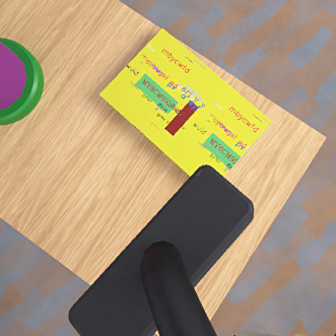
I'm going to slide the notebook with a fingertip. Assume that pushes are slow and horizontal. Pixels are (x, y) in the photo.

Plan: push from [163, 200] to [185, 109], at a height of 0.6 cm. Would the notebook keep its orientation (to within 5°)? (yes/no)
yes

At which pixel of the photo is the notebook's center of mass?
[185, 109]

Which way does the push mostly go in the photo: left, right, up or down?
up
